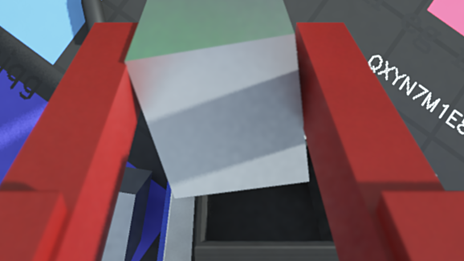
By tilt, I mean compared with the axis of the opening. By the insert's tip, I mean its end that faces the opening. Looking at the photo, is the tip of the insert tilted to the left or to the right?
To the right.

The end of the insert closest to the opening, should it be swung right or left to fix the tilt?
It should be swung left.

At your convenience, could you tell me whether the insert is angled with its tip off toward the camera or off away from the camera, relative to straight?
Away

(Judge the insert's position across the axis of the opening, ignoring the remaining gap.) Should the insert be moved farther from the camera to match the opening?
No

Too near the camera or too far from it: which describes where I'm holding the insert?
Too far from it.

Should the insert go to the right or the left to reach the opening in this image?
The right
